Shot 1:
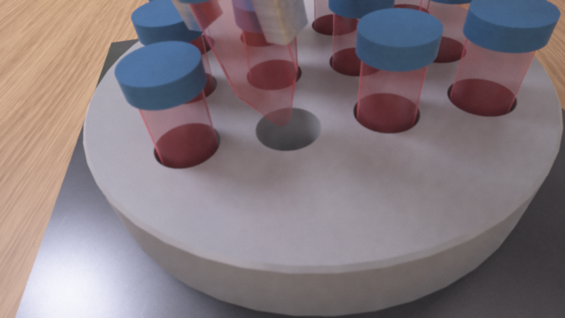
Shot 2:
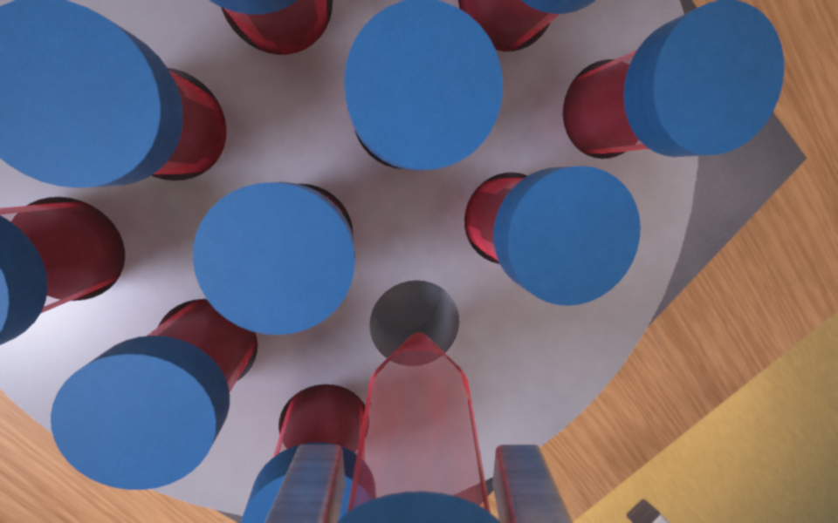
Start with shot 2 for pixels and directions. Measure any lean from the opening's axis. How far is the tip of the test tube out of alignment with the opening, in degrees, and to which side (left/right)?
11 degrees, right
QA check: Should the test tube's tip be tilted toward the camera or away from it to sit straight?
The tip should be tilted 8° away from the camera.
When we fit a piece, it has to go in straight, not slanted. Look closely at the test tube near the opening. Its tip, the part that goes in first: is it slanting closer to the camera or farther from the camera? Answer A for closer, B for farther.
A
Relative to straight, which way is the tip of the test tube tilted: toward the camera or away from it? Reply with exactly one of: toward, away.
toward
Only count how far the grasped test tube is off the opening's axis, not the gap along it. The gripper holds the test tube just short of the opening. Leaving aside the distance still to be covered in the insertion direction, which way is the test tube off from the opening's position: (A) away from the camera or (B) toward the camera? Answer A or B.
A
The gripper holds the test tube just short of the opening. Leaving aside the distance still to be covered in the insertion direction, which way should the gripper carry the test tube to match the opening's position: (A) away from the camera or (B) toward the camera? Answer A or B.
B
